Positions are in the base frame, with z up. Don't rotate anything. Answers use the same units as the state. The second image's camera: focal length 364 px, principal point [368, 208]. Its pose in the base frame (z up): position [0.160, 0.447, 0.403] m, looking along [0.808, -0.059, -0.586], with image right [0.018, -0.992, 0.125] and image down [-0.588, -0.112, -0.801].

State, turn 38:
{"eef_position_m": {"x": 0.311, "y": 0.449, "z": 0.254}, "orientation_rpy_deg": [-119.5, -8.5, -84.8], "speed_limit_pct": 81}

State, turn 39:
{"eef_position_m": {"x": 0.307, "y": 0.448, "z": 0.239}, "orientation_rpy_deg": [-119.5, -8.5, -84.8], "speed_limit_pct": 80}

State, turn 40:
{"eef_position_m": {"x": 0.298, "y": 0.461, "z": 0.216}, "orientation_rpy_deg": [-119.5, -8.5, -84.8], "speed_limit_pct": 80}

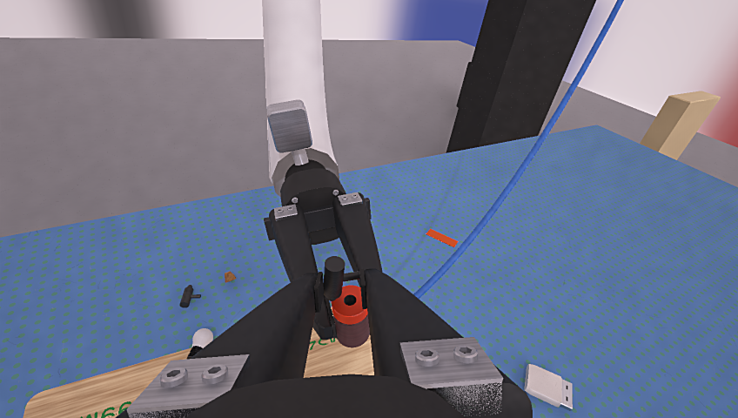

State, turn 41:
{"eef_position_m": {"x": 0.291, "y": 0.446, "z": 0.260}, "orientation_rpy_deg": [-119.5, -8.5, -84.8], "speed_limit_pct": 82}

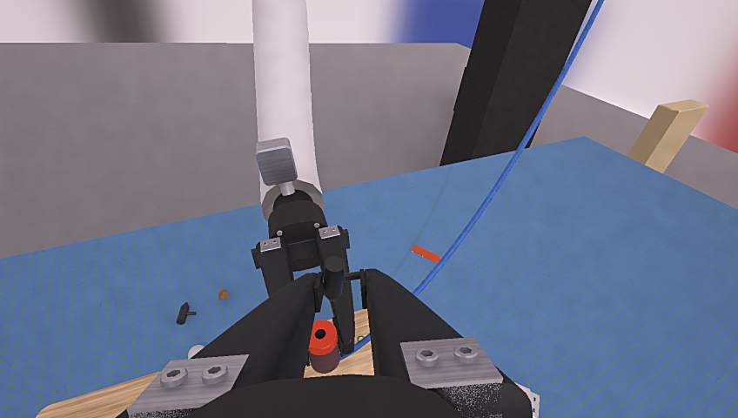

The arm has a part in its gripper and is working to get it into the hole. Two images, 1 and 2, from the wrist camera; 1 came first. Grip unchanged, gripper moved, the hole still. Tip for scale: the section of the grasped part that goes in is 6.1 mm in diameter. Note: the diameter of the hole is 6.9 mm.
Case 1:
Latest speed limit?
82%
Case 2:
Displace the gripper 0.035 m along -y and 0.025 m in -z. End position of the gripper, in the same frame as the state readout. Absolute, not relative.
{"x": 0.291, "y": 0.411, "z": 0.235}
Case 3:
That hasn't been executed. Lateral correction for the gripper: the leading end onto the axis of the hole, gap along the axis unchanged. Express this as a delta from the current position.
{"x": 0.003, "y": 0.011, "z": -0.001}
